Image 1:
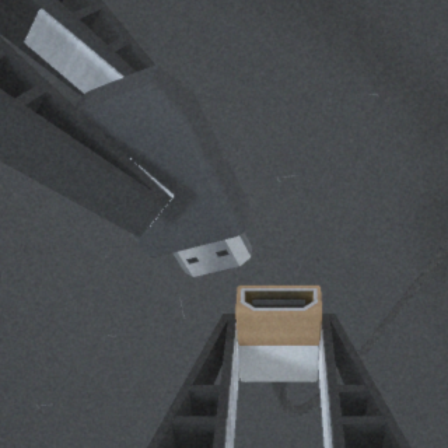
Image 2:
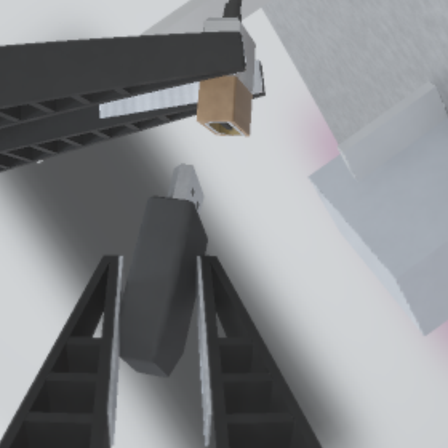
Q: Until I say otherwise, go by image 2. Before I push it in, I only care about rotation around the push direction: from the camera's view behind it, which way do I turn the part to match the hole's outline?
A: Counterclockwise
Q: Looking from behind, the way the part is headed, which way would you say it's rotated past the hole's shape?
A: Clockwise.
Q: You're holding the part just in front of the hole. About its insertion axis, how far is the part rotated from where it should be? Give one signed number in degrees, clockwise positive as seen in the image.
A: +3.6°
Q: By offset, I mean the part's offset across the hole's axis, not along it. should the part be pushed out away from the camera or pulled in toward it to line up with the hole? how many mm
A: pushed out away from the camera, 10 mm
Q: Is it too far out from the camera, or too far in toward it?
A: Too far in toward the camera, 10 mm.
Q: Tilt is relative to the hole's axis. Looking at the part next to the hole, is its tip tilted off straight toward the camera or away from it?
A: Its tip is tilted off away from the camera.
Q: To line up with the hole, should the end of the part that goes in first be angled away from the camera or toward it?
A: toward
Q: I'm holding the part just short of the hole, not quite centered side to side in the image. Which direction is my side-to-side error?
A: Leftward.
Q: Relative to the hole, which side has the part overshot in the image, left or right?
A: Left
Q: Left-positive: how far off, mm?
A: 7 mm
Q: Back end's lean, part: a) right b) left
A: b
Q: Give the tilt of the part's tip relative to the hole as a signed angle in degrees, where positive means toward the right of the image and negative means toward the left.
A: +7.1°
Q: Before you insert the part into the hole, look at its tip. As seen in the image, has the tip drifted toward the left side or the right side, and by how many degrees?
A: The right side, 7.1 degrees
